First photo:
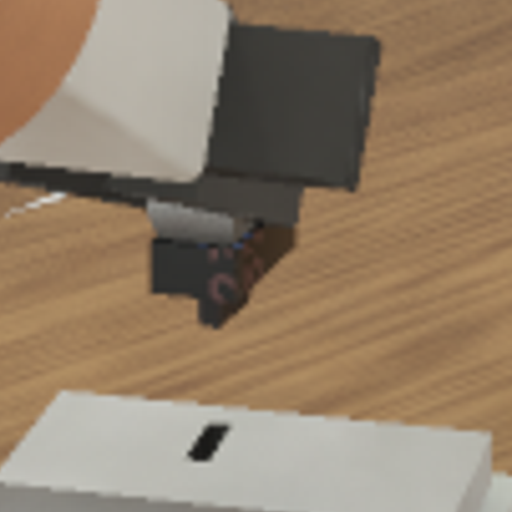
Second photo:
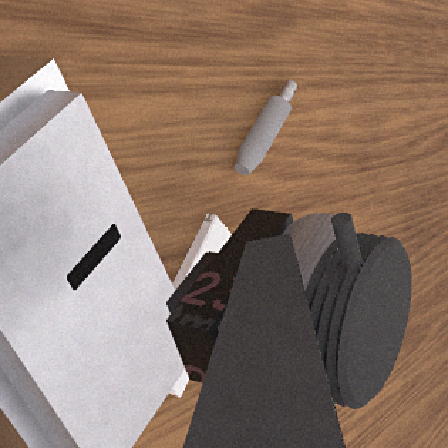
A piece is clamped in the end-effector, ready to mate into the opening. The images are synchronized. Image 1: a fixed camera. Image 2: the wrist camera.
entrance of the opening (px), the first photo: x=208, y=441
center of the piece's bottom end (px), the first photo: x=224, y=313
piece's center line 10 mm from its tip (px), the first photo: x=224, y=260
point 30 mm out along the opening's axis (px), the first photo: x=207, y=288
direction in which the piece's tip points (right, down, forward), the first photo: [0.02, 0.92, 0.39]
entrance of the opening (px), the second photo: x=94, y=256
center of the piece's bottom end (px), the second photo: x=189, y=283
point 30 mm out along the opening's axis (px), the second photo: x=201, y=282
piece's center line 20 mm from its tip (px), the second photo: x=271, y=299
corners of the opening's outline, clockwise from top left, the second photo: x=114, y=222, x=121, y=237, x=74, y=292, x=65, y=276
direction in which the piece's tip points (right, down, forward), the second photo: [-0.87, -0.04, 0.50]
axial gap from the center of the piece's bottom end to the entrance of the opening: 2.49 cm
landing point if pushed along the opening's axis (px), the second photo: x=102, y=261
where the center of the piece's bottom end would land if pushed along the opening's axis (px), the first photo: x=225, y=440
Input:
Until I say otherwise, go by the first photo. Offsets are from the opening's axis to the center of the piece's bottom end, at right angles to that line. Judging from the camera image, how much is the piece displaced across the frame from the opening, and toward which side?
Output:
3.1 mm toward the right
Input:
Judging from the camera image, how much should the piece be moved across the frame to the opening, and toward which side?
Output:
3.1 mm toward the left
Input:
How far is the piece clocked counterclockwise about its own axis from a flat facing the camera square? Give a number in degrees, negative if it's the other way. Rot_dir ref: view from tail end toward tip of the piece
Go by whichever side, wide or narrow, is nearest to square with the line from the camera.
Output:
-19
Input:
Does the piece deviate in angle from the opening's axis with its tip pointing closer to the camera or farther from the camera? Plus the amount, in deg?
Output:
3 degrees closer
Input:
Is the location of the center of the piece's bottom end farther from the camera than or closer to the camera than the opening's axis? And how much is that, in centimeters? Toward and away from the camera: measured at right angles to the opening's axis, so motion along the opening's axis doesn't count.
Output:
0.04 cm farther
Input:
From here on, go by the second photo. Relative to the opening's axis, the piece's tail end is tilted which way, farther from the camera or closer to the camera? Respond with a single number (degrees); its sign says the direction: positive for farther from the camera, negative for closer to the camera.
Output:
1
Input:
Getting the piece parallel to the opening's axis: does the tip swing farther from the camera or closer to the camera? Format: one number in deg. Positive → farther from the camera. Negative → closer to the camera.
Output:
1
